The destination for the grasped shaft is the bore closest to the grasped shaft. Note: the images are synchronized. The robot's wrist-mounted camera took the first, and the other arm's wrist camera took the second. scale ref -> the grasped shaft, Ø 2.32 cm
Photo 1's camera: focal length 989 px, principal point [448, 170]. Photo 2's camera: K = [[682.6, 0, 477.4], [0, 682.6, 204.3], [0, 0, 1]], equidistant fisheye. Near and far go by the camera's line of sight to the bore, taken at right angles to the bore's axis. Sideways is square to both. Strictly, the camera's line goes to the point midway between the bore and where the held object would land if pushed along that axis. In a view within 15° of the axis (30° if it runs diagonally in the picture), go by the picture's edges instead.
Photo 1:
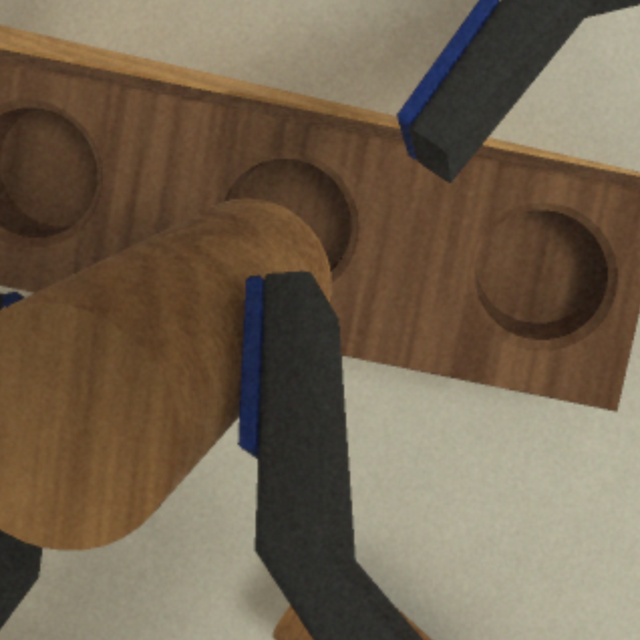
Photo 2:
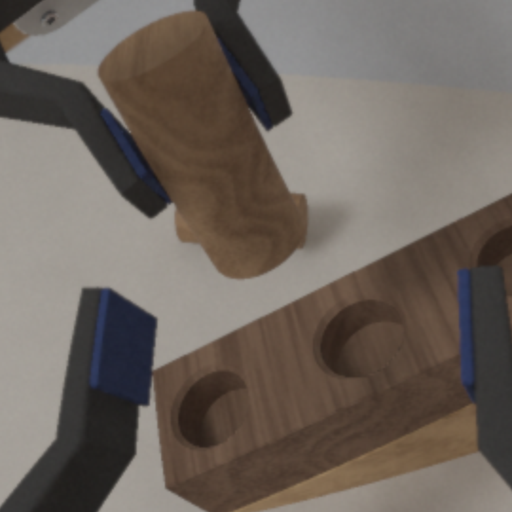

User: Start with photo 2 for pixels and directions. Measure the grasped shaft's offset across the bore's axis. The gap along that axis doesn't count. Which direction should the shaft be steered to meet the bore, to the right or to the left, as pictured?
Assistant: It should be steered to the right.
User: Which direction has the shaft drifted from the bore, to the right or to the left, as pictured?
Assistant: It has drifted to the left.
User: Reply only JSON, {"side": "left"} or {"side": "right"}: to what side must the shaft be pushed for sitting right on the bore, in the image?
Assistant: {"side": "right"}
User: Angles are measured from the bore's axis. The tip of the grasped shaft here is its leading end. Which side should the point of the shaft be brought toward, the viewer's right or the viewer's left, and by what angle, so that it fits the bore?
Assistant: The viewer's right, 6°
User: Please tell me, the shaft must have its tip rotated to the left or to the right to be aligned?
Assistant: To the right.
